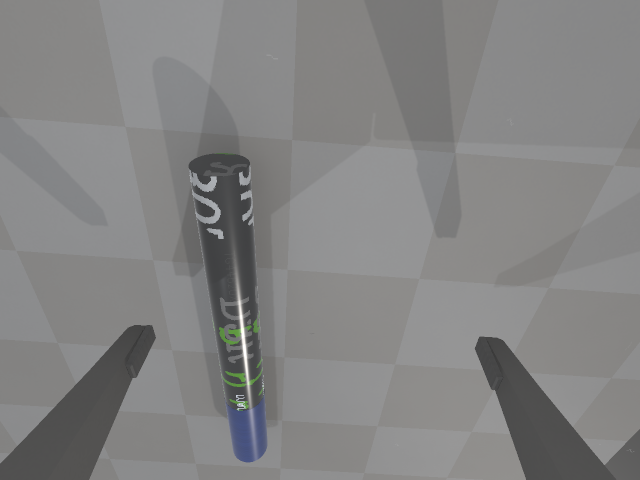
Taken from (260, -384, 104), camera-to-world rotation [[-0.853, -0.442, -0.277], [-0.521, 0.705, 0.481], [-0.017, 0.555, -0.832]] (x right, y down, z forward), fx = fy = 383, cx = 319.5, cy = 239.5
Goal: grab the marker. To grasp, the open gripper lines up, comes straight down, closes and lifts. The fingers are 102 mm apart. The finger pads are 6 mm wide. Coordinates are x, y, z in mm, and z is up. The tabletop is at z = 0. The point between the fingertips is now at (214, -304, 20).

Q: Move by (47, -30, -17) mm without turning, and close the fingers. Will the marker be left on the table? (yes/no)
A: no
